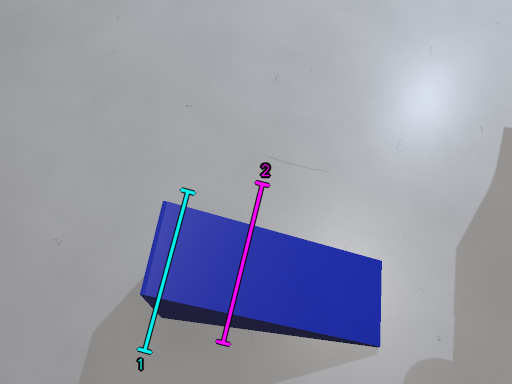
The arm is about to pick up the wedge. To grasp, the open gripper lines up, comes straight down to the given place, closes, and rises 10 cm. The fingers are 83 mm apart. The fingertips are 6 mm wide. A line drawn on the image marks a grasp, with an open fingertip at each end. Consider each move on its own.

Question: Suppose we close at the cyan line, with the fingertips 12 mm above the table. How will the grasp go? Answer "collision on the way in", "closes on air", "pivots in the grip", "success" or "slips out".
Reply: success

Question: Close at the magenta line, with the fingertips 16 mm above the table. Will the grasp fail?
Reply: No
